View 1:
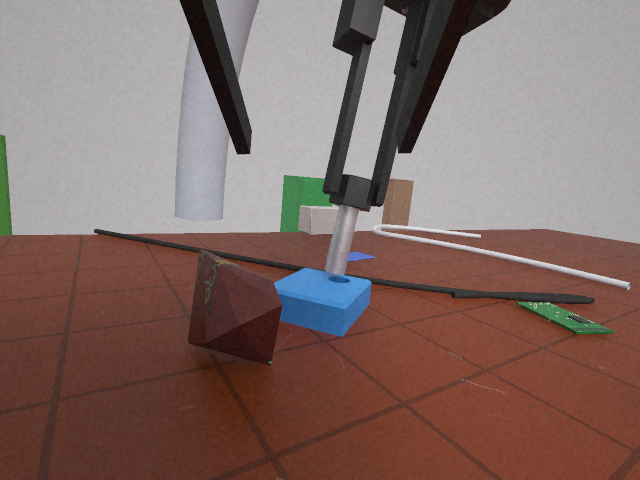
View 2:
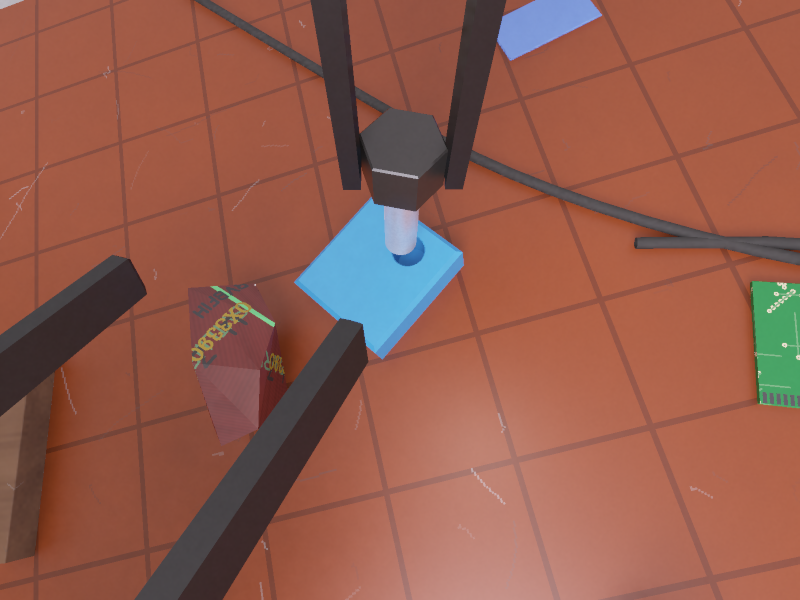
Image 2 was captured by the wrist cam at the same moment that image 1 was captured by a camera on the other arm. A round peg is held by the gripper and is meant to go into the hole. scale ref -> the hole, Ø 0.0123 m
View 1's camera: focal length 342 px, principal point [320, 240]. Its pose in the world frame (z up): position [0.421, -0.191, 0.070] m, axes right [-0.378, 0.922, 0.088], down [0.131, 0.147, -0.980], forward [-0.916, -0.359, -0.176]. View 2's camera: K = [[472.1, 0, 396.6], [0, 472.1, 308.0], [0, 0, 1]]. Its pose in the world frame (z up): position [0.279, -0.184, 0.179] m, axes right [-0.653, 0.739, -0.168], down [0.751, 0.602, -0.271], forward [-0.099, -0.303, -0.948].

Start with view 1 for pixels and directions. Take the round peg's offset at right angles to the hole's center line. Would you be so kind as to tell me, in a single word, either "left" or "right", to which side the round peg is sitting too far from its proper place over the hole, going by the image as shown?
left
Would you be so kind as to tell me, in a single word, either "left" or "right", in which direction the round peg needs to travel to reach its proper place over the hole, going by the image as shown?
right
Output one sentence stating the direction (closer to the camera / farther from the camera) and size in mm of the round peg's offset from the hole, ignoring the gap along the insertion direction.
The round peg is 1.3 mm farther from the camera.
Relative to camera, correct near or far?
Near
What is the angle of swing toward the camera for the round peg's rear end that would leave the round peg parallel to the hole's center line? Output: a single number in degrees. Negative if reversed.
8
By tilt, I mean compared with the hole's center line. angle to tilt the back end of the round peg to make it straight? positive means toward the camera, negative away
+8°
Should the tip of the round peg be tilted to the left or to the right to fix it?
The tip should be tilted to the right.
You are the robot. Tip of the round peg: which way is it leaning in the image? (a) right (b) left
b
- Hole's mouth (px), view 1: [339, 279]
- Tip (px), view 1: [334, 272]
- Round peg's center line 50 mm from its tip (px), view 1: [354, 186]
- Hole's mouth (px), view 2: [408, 250]
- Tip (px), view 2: [400, 240]
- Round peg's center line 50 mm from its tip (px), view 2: [403, 151]
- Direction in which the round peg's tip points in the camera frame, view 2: [-0.01, 0.35, 0.94]
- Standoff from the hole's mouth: 3.5 mm
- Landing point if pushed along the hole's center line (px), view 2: [402, 244]
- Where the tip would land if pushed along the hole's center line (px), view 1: [333, 278]
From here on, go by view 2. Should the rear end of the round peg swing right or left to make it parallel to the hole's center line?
Left
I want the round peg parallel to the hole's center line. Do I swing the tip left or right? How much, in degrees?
Right, 11°
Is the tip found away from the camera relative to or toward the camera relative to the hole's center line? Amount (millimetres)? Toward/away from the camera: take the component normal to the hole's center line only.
Away, 3.1 mm
